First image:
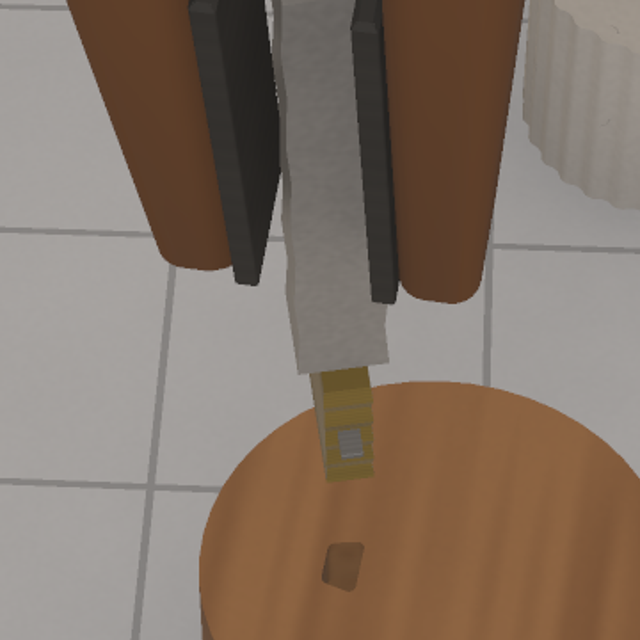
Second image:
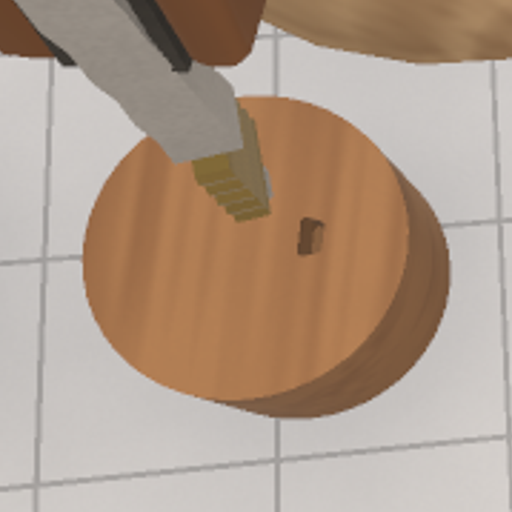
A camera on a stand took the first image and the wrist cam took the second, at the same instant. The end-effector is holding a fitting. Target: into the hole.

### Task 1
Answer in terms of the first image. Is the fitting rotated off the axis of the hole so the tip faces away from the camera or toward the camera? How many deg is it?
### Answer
7° away

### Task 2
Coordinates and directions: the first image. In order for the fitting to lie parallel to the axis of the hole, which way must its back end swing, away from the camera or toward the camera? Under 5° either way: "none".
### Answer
Away

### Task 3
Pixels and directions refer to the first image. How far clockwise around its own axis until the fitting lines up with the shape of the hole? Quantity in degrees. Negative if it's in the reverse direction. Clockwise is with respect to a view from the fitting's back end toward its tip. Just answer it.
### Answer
18

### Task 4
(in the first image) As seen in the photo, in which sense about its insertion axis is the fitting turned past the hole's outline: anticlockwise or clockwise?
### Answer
anticlockwise

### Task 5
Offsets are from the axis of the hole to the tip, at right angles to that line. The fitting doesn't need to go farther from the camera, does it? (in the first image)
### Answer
Yes, it does.

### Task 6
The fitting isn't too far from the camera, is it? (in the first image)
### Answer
No, it isn't.
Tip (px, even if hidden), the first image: (340, 448)
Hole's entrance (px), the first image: (342, 564)
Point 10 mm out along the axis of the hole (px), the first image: (342, 495)
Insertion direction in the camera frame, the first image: [0.04, 0.58, 0.81]
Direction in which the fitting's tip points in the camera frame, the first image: [0.07, 0.49, 0.87]
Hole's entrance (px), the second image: (311, 236)
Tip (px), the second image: (261, 188)
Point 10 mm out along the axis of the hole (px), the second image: (285, 218)
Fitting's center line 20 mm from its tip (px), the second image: (196, 116)
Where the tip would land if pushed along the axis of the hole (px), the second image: (312, 225)
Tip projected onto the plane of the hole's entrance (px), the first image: (339, 580)

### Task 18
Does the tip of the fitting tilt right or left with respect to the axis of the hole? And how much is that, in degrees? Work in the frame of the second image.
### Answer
0°
